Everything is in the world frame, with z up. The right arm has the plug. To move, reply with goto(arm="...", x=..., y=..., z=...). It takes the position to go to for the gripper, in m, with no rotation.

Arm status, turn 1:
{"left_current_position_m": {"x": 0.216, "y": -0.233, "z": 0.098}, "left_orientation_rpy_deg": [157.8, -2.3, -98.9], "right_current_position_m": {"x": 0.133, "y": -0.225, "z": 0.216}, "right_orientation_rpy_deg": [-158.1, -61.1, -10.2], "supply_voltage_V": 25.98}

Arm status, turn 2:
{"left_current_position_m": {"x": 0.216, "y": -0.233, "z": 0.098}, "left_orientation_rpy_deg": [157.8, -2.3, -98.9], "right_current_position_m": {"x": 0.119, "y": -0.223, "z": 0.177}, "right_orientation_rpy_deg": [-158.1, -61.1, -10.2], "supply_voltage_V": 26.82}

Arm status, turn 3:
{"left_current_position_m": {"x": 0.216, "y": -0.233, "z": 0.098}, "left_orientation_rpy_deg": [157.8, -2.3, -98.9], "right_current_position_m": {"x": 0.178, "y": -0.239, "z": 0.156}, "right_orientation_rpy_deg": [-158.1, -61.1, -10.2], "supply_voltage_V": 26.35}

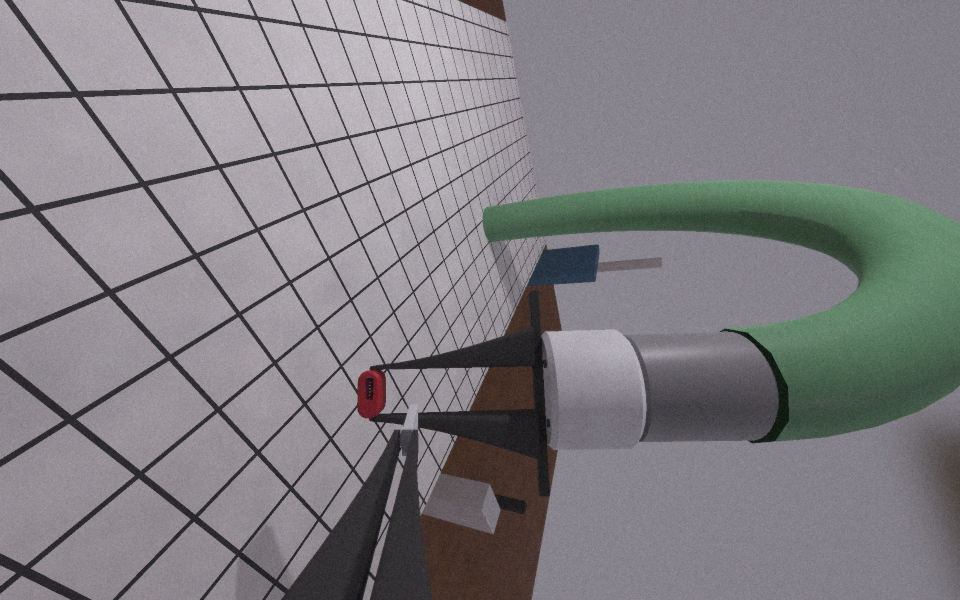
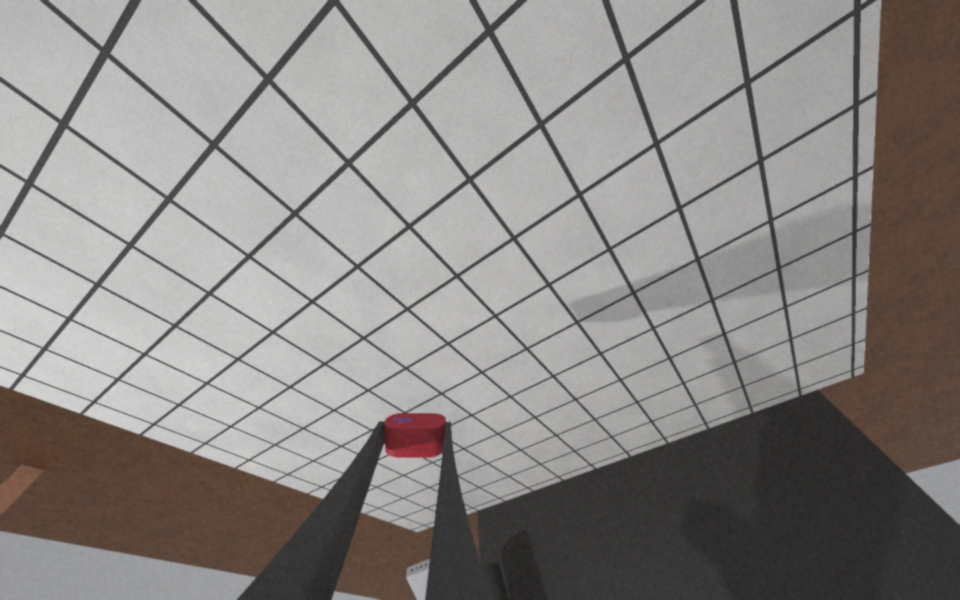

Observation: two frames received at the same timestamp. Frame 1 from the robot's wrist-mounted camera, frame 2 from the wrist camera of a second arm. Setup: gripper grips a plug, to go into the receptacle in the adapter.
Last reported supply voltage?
26.35 V

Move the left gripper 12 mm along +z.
goto(arm="left", x=0.216, y=-0.233, z=0.110)

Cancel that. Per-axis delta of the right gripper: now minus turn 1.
{"x": 0.045, "y": -0.014, "z": -0.060}
